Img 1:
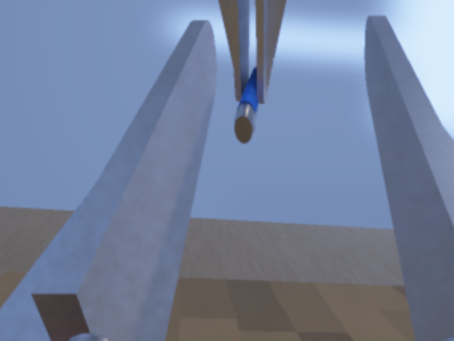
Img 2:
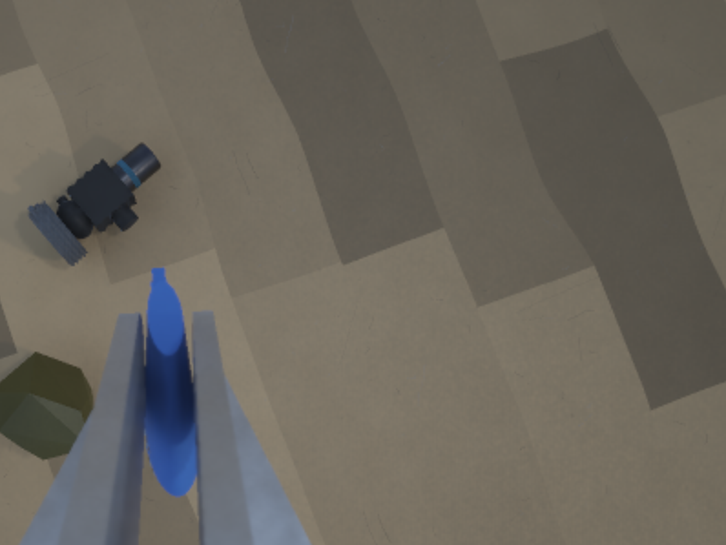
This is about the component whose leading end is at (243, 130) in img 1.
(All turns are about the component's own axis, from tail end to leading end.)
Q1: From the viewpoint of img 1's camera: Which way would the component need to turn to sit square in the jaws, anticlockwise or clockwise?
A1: anticlockwise
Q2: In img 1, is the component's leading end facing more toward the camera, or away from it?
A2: toward
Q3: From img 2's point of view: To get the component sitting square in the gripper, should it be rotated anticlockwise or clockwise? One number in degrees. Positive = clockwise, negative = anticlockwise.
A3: 5
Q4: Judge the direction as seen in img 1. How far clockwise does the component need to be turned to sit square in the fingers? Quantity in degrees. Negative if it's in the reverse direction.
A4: -5
